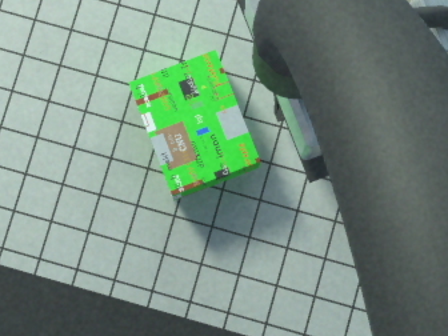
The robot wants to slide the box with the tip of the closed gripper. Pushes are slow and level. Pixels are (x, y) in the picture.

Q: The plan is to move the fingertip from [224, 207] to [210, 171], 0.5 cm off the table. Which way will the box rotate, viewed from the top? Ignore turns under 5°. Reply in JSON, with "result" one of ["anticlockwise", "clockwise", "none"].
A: {"result": "none"}
